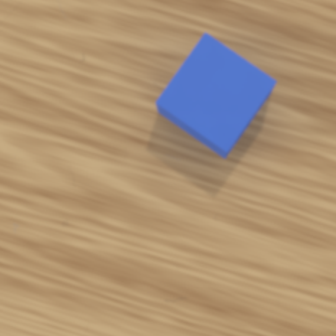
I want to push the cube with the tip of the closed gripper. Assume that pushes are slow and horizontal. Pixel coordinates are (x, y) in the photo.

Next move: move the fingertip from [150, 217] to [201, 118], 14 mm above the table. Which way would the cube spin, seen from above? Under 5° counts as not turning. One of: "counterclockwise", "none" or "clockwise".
none
